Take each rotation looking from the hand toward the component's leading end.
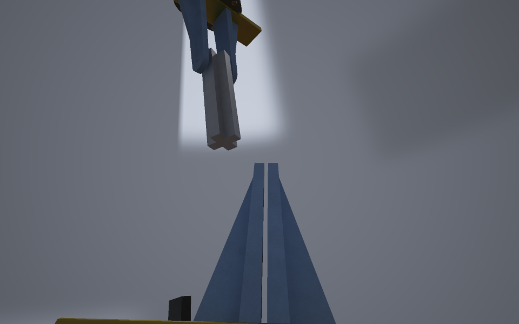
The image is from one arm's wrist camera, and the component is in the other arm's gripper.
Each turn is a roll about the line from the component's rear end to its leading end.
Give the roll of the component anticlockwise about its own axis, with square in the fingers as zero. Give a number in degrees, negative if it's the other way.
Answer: 20
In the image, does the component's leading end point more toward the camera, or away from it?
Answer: Toward
